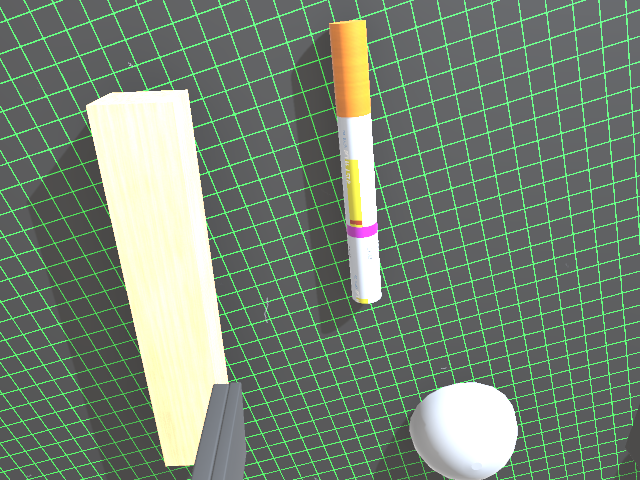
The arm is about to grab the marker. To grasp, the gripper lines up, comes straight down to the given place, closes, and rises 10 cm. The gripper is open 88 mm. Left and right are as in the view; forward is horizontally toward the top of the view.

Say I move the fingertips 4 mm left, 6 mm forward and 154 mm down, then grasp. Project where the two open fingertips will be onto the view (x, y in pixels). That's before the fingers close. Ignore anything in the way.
[270, 176] and [452, 175]

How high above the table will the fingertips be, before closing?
14 mm

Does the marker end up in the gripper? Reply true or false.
false
